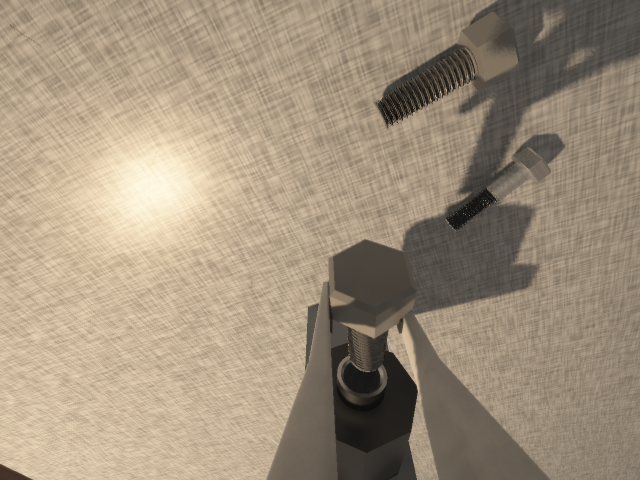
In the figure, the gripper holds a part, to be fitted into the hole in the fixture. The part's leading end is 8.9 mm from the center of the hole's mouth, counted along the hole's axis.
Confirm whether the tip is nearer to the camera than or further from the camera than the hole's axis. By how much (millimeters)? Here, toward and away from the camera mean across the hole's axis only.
Further, 4 mm
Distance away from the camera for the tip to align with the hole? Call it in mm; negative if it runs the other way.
-4
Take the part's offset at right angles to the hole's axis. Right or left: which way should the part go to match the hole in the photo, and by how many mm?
Left, 1 mm
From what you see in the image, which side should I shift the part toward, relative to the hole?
The left
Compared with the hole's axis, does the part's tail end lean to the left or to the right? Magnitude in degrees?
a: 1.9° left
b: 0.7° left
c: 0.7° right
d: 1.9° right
a
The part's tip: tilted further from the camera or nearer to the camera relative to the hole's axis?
Further
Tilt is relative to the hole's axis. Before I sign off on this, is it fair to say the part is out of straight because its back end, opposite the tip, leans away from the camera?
No
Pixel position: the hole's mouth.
(362, 373)
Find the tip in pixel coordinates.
(366, 354)
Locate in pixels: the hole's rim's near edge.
(360, 390)
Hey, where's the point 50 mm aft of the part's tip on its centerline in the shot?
(369, 291)
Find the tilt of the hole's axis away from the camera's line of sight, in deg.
35.1°
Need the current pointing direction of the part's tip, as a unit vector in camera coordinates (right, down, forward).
[0.09, 0.67, 0.74]
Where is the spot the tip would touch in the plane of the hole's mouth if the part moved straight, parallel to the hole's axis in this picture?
(365, 367)
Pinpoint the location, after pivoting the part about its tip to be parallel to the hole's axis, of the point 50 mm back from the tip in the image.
(377, 263)
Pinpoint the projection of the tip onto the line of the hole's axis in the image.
(363, 361)
